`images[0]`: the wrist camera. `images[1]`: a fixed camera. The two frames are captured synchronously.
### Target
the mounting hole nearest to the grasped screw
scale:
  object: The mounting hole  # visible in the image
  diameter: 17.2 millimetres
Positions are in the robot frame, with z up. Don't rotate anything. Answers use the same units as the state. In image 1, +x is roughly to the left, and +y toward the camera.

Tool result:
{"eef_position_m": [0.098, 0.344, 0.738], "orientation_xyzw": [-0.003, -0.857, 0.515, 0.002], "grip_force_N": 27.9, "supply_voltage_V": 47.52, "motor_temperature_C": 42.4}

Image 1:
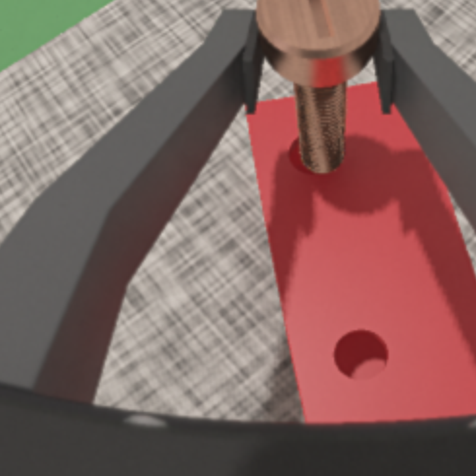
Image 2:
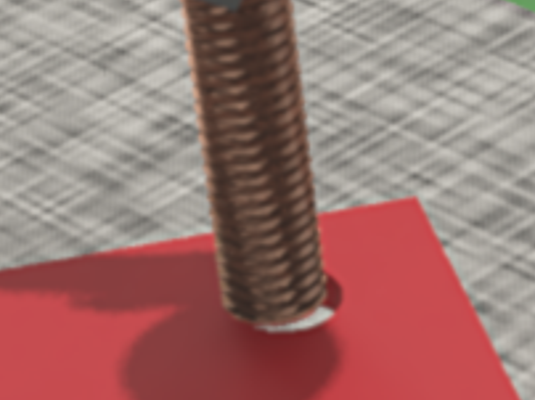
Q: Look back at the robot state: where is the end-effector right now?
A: [0.098, 0.344, 0.738]

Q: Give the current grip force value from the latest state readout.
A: 27.9 N

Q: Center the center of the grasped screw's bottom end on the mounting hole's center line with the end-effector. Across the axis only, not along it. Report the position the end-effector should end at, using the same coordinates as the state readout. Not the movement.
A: [0.102, 0.342, 0.738]
